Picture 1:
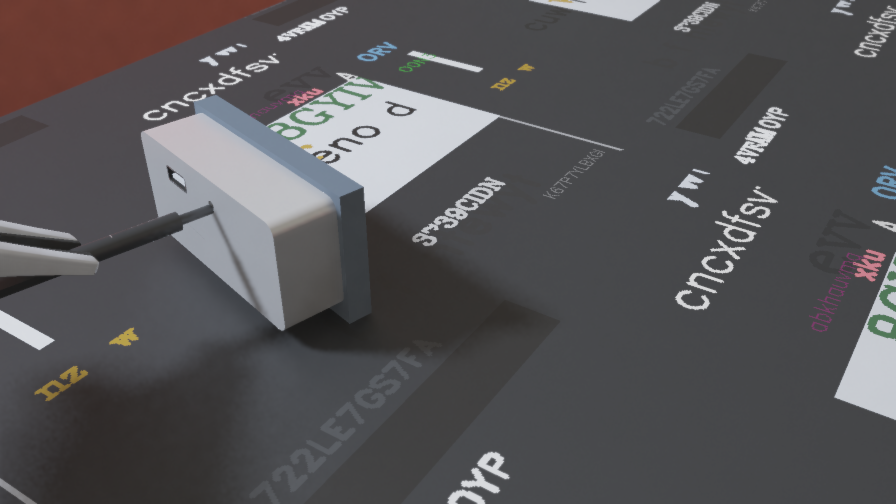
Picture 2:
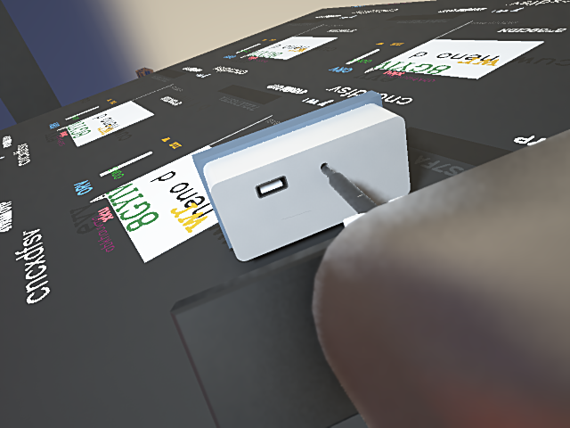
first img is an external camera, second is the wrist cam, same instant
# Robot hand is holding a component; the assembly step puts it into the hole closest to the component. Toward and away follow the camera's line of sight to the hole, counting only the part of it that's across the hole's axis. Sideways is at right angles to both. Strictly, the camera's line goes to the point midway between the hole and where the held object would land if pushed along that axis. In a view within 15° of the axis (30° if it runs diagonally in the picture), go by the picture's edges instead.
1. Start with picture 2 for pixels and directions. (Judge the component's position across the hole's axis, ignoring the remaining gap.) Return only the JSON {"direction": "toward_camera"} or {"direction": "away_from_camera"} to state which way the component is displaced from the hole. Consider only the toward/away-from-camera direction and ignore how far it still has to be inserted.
{"direction": "away_from_camera"}
